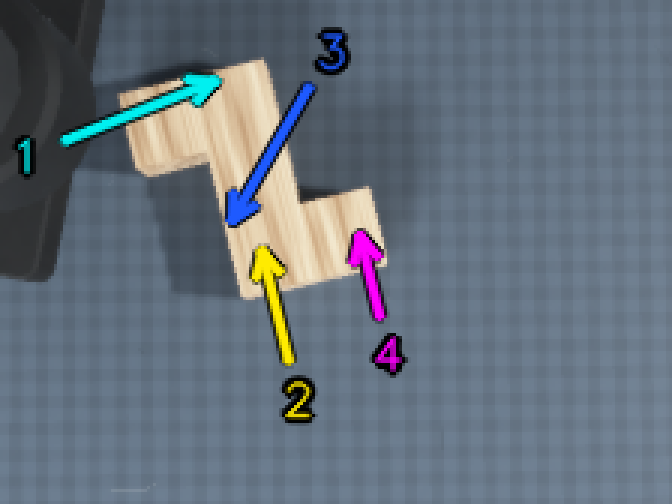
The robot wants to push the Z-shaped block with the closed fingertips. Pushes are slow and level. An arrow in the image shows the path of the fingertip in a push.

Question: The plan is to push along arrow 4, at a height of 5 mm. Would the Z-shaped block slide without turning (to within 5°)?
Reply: No
